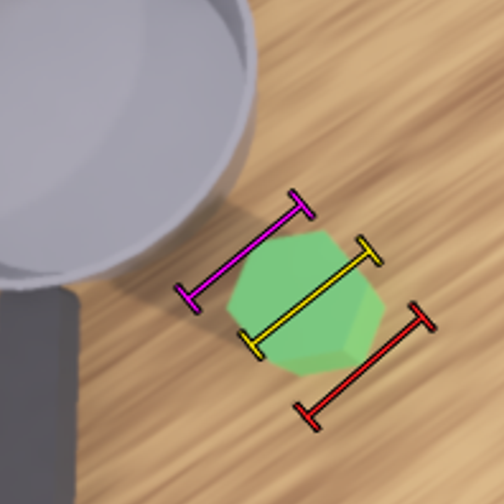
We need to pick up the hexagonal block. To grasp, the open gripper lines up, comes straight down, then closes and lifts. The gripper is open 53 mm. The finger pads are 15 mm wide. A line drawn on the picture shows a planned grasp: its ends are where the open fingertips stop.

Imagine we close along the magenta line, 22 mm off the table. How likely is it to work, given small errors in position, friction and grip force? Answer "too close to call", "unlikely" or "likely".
unlikely
